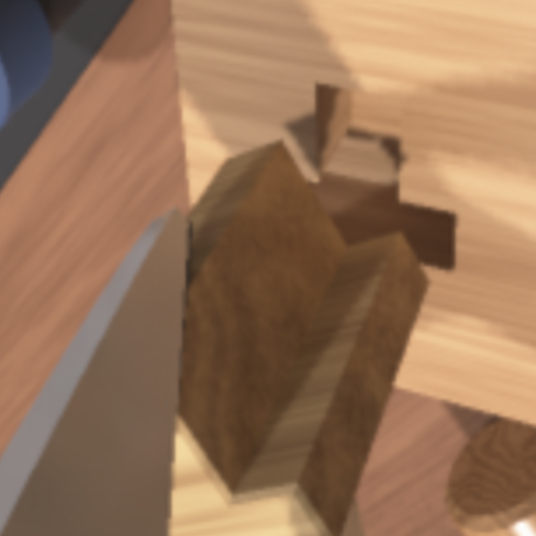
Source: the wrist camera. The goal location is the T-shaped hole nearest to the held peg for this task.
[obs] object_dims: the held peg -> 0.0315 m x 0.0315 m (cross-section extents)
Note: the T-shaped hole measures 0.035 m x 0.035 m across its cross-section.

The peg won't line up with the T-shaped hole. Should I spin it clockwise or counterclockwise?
Spin it 31.0° clockwise.
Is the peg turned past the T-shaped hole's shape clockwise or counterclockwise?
counterclockwise
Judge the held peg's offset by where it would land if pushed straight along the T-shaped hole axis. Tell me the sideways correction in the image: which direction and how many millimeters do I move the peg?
Right, 4.2 mm
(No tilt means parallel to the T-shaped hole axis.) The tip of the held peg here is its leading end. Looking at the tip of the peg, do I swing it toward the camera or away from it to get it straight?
Toward
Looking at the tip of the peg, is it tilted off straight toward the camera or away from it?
Away
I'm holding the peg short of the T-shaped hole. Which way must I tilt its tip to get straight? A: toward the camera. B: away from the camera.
A
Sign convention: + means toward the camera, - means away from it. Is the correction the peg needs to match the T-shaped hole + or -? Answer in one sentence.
The correction is +.
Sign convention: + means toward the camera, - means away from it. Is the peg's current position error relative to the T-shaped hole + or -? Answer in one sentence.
The error is -.
